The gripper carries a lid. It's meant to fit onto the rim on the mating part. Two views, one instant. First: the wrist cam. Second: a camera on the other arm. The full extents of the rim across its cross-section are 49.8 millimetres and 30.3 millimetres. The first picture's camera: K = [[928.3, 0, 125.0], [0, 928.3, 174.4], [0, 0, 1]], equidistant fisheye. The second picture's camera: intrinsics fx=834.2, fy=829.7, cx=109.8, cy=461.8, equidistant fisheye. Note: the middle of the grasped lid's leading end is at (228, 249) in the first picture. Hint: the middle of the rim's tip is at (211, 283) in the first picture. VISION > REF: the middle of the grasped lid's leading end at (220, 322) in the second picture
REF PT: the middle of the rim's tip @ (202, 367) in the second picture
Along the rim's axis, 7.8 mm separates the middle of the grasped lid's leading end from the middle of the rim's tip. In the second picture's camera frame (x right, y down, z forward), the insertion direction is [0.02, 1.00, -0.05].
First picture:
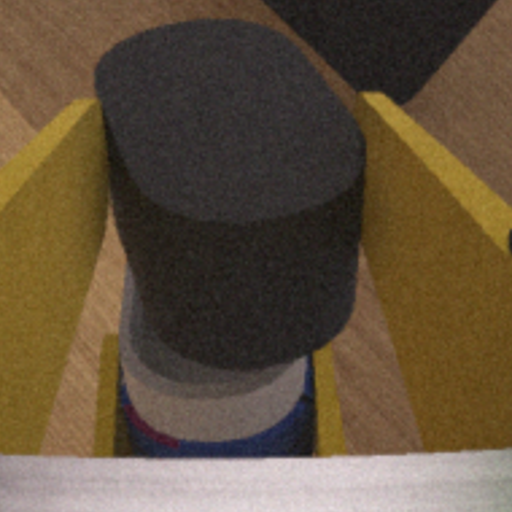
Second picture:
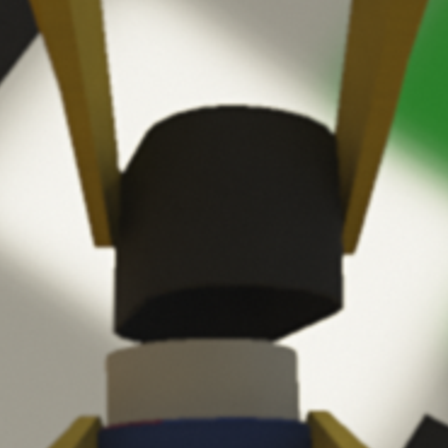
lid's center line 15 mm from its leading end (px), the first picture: (225, 177)
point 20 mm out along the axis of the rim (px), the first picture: (201, 192)
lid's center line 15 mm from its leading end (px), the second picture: (220, 239)
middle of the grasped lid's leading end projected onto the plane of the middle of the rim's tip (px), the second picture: (222, 366)
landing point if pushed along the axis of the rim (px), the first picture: (231, 282)

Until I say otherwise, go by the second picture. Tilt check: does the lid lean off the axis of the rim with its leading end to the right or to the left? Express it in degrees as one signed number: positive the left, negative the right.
2

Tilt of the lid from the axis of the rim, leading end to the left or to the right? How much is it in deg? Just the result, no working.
2 degrees left

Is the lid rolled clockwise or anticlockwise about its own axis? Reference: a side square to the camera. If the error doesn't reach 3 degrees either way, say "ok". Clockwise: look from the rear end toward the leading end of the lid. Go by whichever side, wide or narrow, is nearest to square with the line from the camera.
anticlockwise

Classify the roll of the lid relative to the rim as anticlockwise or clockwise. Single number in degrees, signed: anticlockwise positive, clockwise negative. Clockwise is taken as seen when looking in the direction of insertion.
18

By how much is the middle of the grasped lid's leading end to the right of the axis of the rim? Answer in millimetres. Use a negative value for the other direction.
3.4

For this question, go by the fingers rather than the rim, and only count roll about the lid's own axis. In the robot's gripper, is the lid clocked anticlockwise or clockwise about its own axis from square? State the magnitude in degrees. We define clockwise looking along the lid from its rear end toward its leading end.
18 degrees anticlockwise
